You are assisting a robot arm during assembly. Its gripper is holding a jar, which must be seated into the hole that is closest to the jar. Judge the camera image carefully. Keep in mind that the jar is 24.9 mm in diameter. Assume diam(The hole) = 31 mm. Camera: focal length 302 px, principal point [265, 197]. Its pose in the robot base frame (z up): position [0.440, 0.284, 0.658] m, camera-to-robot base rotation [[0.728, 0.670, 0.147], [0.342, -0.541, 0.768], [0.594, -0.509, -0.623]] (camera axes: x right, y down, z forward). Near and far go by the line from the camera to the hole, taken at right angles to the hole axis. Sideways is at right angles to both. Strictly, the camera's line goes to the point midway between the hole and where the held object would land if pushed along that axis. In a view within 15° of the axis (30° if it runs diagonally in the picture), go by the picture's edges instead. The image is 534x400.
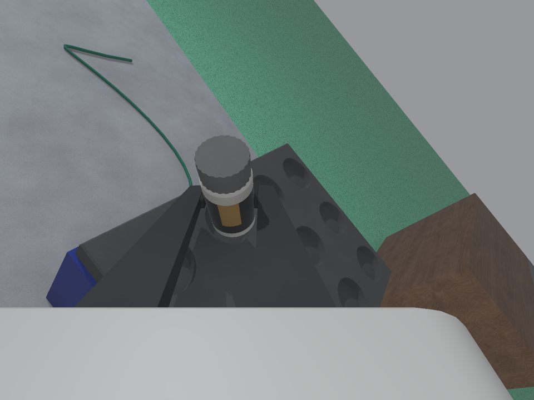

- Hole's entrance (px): [228, 220]
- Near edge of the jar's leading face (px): [223, 233]
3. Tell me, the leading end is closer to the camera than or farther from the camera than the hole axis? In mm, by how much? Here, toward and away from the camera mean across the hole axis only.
3.2 mm closer
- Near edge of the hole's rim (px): [212, 233]
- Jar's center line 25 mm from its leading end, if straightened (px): [258, 197]
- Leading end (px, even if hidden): [233, 219]
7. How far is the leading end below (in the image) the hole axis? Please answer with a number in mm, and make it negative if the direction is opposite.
1.6
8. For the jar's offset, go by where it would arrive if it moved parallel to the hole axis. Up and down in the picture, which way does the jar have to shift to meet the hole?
Up
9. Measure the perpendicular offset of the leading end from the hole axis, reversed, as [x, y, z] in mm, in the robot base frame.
[-1.1, 3.5, 0.0]
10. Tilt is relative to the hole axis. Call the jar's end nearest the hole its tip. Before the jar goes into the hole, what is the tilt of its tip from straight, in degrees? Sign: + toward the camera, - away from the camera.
-28°
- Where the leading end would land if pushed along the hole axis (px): [226, 225]
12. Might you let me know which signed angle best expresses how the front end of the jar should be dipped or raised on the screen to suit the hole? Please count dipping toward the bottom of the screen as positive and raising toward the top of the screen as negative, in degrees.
-25°
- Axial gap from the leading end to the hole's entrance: 7.9 mm
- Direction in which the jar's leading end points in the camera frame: [0.00, 0.54, 0.84]
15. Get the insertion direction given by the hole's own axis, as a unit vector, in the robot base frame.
[0.00, 0.00, -1.00]
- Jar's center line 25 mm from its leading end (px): [229, 195]
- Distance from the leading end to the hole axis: 3.6 mm
